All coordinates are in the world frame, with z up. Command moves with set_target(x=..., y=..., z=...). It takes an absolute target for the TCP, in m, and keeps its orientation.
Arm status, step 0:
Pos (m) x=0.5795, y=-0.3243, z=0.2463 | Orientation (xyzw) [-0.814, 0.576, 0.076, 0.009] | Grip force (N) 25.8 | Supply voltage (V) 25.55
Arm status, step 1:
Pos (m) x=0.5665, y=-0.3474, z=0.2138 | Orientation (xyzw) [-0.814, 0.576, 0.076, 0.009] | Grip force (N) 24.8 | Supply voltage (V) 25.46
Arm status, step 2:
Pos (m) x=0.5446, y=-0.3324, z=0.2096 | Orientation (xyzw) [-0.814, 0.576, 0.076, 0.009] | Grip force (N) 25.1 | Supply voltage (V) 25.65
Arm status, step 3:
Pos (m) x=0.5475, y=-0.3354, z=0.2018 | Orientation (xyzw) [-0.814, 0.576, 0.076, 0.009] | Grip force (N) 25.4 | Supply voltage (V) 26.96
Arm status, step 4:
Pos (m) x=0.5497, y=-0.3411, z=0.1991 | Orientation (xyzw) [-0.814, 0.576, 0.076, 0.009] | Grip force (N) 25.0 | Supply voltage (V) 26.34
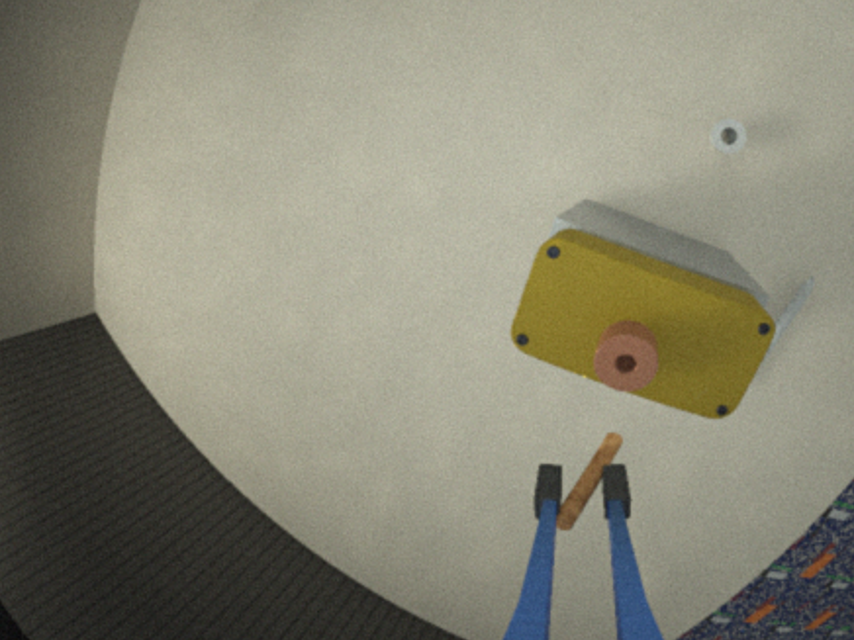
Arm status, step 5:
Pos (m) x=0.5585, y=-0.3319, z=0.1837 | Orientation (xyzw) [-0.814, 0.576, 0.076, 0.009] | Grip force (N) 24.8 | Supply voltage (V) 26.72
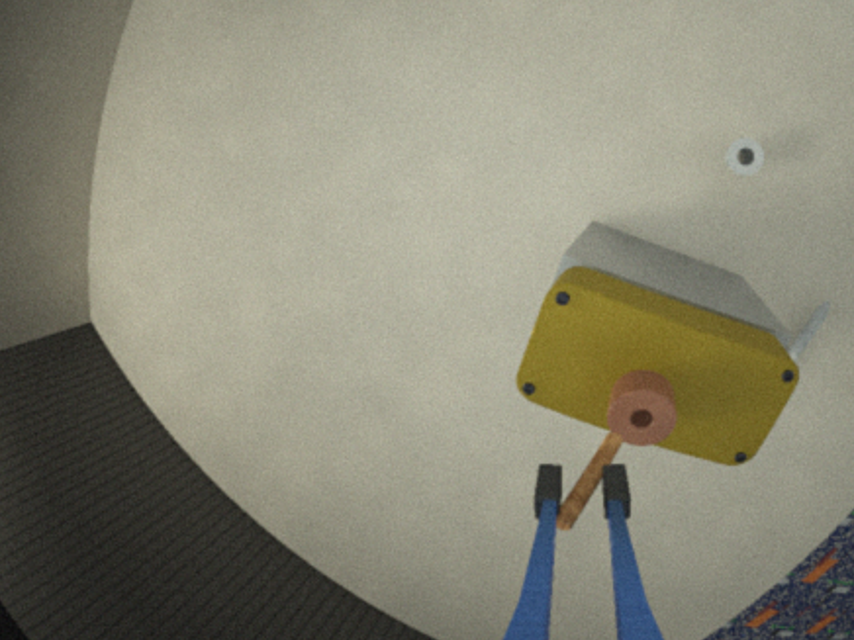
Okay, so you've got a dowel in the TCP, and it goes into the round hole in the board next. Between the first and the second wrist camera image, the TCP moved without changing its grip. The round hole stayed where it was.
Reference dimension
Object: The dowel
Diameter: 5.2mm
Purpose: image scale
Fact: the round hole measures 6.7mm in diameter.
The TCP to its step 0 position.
set_target(x=0.5795, y=-0.3243, z=0.2463)
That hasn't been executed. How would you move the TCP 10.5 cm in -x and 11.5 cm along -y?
set_target(x=0.4535, y=-0.4469, z=0.1837)
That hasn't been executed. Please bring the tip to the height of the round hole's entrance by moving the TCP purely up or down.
set_target(x=0.5585, y=-0.3319, z=0.1781)
